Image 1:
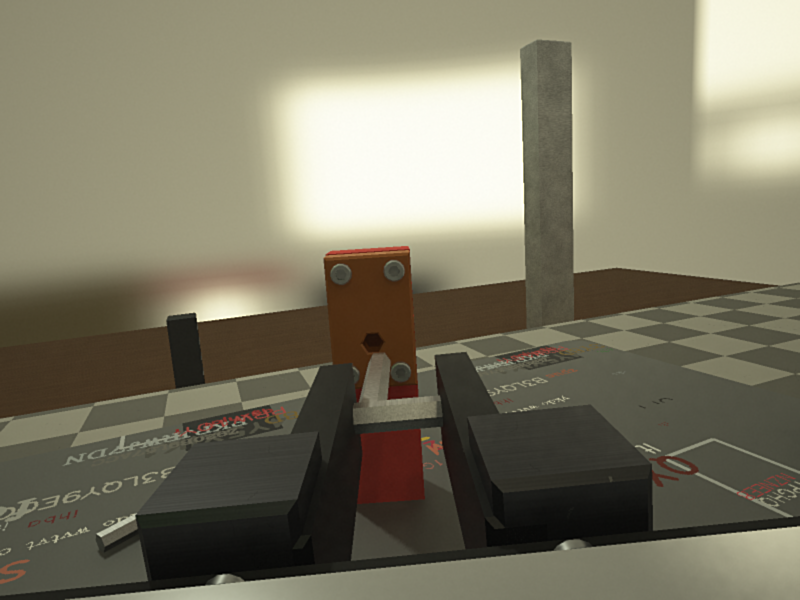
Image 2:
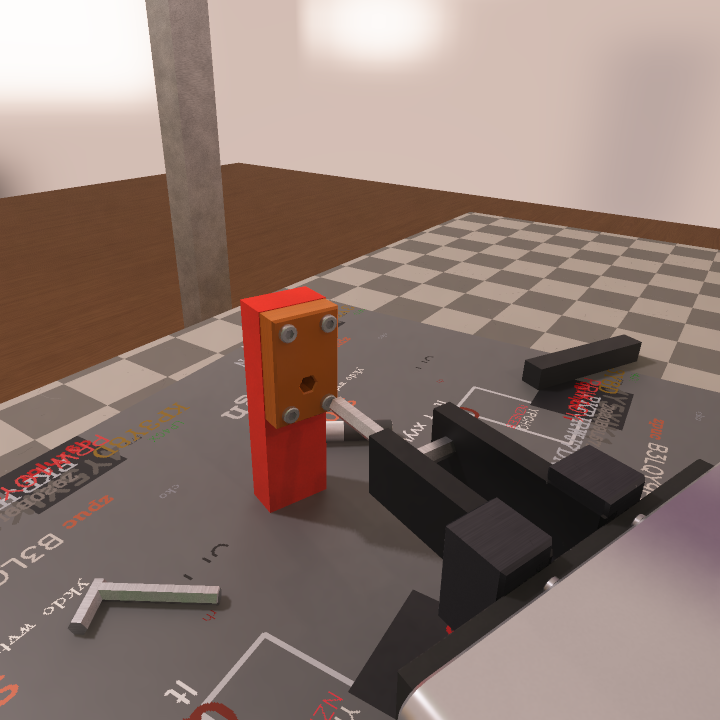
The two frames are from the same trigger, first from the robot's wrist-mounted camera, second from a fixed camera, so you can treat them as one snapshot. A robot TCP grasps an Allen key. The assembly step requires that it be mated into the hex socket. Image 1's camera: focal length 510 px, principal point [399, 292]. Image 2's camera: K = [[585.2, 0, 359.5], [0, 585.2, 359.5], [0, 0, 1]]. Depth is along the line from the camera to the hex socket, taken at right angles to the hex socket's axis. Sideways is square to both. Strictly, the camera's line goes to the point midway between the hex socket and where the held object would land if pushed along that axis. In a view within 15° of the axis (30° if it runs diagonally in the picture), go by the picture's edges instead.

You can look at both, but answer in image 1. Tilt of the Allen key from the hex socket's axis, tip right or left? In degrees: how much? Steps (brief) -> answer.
Tip at [379, 361]
30 mm back along its center line: [374, 395]
If it were straight, that would be at [377, 398]
The difference has a component of 3.7 px left
At about 4.11 px/mm, that's 3.7 / 4.11 = 0.9 mm
Its back end leans asin(0.9 / 30) = 2° that way, so its tip points right
So: 2 degrees right
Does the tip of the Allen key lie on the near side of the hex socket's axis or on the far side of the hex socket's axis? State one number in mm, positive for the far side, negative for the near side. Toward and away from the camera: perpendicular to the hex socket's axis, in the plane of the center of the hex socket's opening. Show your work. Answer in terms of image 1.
Image 1: tip at [379, 361], hex socket at [372, 343]
Image 2: tip at [336, 404], hex socket at [308, 384]
Let g be the gap along the axis, d the offset away from image 1's camera, and s the offset to the right in image 1
s ≈ 2.7 mm
In image 1 it looks 5.2 mm out along the axis: 0.26 g + 0.97 d - 0.03 s = 5.2
In image 2 it looks 12.5 mm out along the axis: 0.66 g + 0.46 d + 0.59 s = 12.5
Solving: g = 15.7 mm, d = 1.2 mm
So: 1.2
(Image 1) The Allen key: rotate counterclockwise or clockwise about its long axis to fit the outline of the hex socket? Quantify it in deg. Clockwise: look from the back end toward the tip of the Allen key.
2 degrees clockwise
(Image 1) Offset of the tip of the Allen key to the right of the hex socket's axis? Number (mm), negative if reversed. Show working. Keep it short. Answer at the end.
Tip at [379, 361], hex socket at [372, 343]
Gap along the axis ≈ 15.7 mm
Pushed straight in, it lands at [380, 347]
Its miss has a component of 8.0 px right
Scale that way ≈ 3.02 px/mm
Offset = 8.0 / 3.02 = 2.6 mm
So: 2.6
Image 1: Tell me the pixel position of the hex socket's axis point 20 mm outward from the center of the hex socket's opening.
[370, 361]
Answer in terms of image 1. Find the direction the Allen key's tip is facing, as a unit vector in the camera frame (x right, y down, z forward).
[0.01, -0.14, 0.99]
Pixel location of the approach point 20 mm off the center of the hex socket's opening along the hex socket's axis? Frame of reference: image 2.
[337, 407]
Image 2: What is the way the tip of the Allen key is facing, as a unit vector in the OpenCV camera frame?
[-0.56, -0.36, 0.74]
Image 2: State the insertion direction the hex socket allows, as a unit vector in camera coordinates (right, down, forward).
[-0.59, -0.37, 0.72]
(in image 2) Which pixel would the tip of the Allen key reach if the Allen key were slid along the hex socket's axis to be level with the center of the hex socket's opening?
[313, 386]
